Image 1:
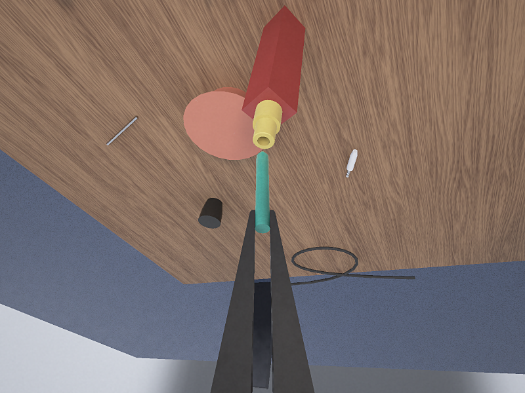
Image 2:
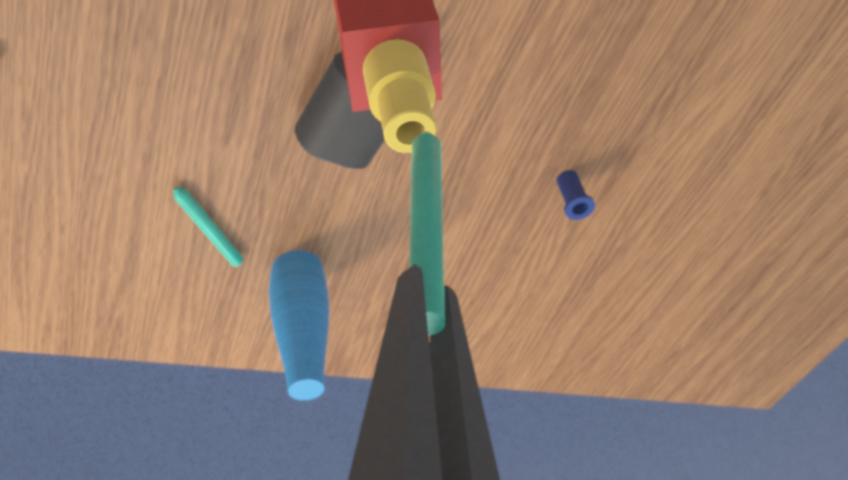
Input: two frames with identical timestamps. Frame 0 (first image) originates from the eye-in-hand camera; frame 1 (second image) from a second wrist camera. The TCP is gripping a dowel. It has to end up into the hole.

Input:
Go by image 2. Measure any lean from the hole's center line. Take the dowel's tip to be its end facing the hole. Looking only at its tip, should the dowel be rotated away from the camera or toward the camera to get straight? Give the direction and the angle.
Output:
Toward the camera, 2°
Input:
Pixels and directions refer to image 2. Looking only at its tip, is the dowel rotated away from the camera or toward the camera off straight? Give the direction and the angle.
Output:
Away from the camera, 2°
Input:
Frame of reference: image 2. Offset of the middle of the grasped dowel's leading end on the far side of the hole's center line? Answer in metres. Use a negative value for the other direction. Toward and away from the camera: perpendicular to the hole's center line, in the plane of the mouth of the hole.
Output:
-0.0024
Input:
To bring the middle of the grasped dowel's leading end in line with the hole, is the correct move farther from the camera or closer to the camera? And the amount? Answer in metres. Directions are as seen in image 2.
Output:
Farther, 0.0024 m
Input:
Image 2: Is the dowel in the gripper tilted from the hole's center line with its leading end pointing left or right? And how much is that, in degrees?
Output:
Right, 9°
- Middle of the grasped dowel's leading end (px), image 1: [262, 152]
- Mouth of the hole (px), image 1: [263, 141]
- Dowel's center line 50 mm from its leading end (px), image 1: [262, 219]
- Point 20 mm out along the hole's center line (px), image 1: [258, 166]
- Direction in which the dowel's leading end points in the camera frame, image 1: [0.00, -0.71, 0.70]
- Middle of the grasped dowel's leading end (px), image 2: [426, 134]
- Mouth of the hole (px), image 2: [410, 133]
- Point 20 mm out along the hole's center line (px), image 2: [424, 189]
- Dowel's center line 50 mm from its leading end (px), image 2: [426, 300]
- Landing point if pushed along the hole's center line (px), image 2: [423, 121]
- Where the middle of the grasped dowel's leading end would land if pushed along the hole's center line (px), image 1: [263, 146]
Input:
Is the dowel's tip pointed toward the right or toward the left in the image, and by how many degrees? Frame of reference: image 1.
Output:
Toward the left, 6°
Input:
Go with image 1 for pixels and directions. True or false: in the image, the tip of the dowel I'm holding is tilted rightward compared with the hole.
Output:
False
